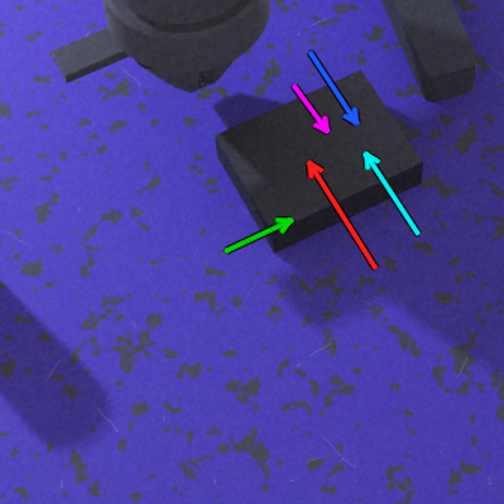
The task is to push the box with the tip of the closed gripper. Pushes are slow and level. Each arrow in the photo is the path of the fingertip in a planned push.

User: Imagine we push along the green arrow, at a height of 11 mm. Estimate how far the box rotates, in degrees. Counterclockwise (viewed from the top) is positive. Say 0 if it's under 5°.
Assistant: 14
